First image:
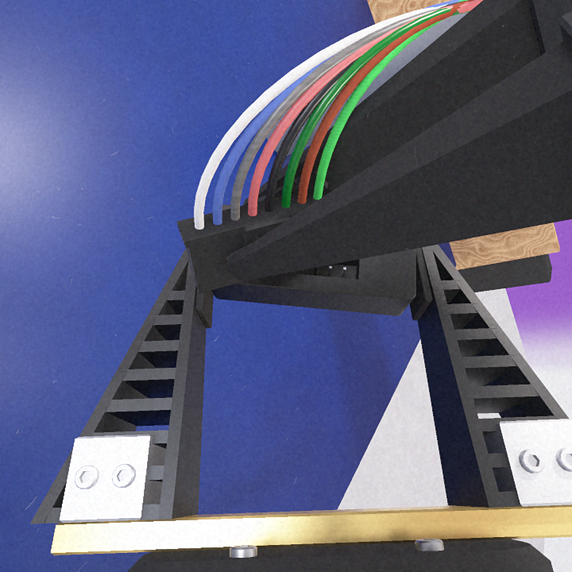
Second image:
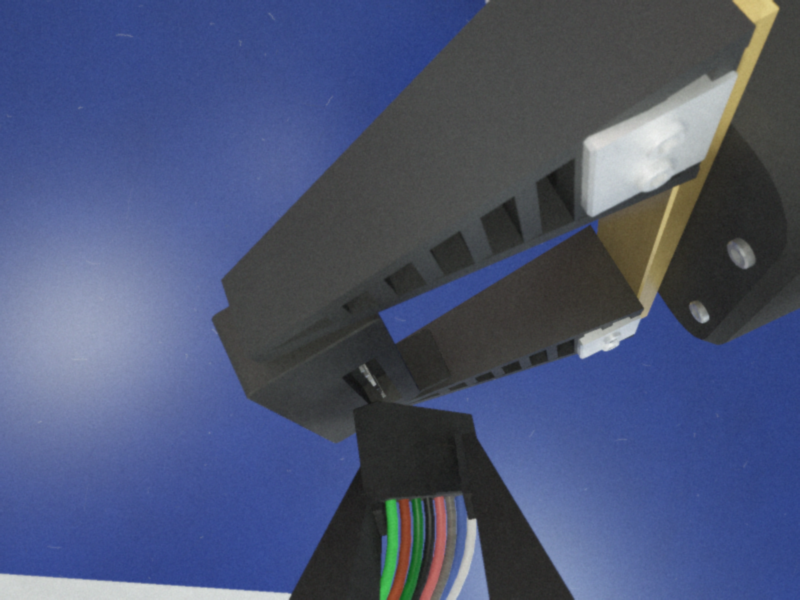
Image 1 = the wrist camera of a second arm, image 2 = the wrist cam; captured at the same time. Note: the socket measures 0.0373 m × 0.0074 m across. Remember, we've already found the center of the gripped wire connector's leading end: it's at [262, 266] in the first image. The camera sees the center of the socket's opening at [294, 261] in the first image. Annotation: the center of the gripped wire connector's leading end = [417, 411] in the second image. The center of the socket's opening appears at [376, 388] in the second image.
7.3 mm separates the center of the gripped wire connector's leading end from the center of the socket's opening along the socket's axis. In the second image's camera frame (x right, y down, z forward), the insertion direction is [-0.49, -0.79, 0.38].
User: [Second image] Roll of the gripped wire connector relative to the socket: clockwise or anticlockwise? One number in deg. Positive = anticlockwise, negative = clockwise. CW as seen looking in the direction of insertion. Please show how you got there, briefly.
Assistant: Across its leading end, its midline runs from [406, 415] to [429, 407]
Matched to the socket, that would run from [403, 414] to [432, 408]
So it's rolled about 29° anticlockwise
=> 29
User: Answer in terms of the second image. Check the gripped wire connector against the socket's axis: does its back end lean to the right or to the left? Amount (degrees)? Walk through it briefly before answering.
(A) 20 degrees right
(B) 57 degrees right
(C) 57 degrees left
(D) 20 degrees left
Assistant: Leading end at [417, 411]
10 mm back along its center line: [425, 456]
If it were straight, that would be at [440, 450]
The difference has a component of 15.5 px to the left
At about 4.58 px/mm, that's 15.5 / 4.58 = 3.4 mm
Its back end leans asin(3.4 / 10) = 20° that way, so its leading end points to the right
=> D
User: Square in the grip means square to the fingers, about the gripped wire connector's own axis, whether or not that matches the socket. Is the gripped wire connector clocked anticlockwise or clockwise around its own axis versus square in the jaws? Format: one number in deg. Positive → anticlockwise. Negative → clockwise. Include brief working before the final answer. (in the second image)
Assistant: Across its leading end, its midline runs from [406, 415] to [429, 407]
Square in the fingers, that would run from [403, 414] to [432, 408]
So it's rolled about 29° anticlockwise
=> 29
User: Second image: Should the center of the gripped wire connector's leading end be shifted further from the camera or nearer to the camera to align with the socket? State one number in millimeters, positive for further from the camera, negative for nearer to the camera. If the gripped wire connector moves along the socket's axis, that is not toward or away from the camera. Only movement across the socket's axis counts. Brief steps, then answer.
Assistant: The second image: leading end at [417, 411], socket at [376, 388]
The first image: leading end at [262, 266], socket at [294, 261]
Let g be the gap along the axis, d the offset away from the second image's camera, and s the offset to the right in the second image
s ≈ 5.5 mm
In the second image it looks 9.1 mm out along the axis: 0.96 g + 0.27 d - 0.01 s = 9.1
In the first image it looks -8.6 mm across the axis (right is positive): -0.99 d - 0.17 s = -8.6
Solving: g = 7.4 mm, d = 7.7 mm
=> -7.7
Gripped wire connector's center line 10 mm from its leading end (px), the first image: [261, 238]
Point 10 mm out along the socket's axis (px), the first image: [293, 246]
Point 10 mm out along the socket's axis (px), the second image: [398, 428]
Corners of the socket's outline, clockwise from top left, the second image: [341, 377], [374, 357], [402, 397], [376, 412]
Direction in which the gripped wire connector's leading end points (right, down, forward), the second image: [-0.16, -0.90, 0.40]
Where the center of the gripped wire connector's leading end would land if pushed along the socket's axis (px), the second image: [402, 384]
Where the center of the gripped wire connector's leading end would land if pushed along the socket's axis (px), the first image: [264, 276]
